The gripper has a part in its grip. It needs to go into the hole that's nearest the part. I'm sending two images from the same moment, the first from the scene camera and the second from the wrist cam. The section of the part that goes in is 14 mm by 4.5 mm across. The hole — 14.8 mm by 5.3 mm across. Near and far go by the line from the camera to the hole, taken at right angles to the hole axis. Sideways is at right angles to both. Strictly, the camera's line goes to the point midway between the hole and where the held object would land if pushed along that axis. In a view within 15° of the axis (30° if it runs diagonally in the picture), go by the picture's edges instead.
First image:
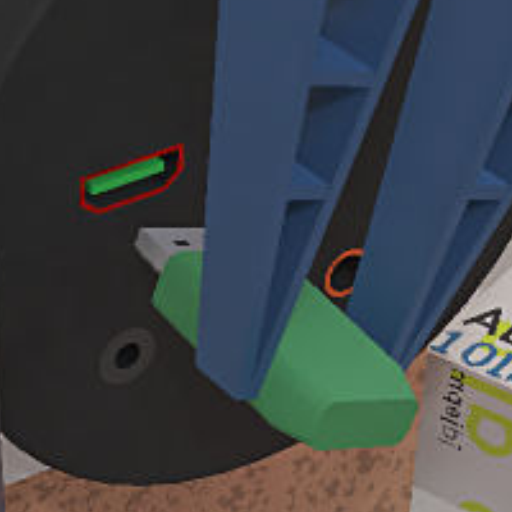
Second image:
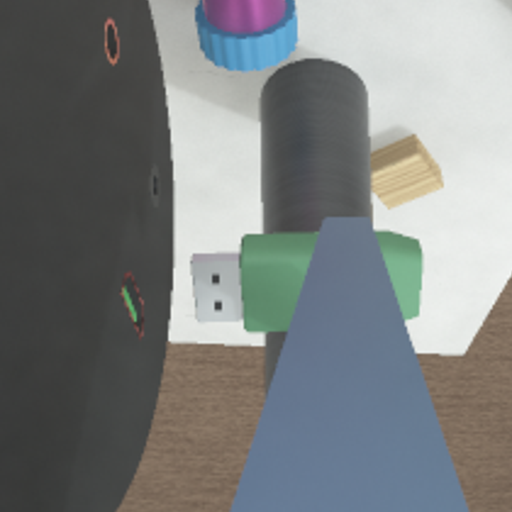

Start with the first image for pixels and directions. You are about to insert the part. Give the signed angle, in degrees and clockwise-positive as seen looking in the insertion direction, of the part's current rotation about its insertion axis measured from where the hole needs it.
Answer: +19°
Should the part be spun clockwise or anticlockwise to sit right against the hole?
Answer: anticlockwise
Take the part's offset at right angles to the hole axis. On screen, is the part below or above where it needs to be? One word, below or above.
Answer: below
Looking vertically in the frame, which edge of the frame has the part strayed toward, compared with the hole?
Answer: The bottom edge
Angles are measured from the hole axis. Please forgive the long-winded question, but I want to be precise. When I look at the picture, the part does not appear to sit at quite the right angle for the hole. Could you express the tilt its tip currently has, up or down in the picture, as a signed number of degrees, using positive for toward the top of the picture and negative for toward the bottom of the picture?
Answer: +2°
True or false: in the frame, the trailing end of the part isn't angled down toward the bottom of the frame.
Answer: False
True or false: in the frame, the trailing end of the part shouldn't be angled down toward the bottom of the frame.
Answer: True
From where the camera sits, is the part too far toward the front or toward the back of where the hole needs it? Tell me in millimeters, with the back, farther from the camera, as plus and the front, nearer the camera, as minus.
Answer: +2.5 mm
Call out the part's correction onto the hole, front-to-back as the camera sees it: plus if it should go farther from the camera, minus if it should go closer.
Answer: -2.5 mm
